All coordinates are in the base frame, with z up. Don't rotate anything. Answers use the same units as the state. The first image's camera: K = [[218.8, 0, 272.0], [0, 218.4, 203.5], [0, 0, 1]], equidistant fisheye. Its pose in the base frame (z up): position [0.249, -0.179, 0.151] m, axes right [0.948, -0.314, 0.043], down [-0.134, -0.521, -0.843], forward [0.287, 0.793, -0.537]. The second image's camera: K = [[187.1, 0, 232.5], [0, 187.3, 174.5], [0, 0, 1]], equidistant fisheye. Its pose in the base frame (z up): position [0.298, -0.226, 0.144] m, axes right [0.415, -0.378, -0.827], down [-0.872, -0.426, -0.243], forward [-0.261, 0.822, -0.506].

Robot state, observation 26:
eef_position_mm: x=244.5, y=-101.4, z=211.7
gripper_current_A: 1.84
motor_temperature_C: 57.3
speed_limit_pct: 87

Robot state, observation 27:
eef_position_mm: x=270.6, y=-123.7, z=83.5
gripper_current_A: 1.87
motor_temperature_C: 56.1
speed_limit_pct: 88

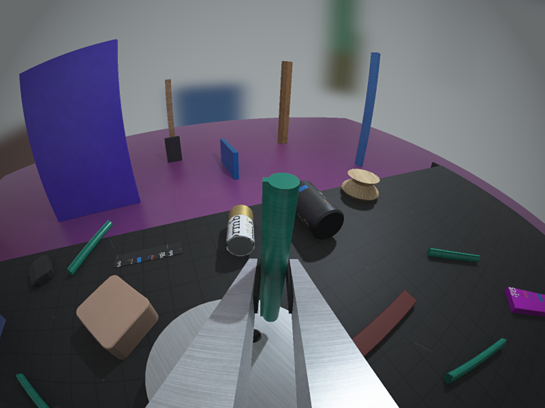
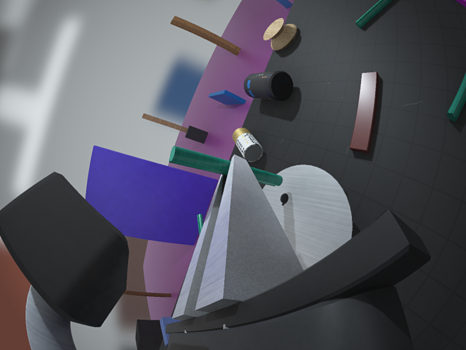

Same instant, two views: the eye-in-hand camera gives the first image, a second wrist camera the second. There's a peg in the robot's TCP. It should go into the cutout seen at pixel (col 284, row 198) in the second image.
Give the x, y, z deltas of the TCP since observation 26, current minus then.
x=26.1, y=-22.3, z=-128.2

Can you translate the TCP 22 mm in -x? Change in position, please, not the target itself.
x=-22.0, y=0.0, z=0.0
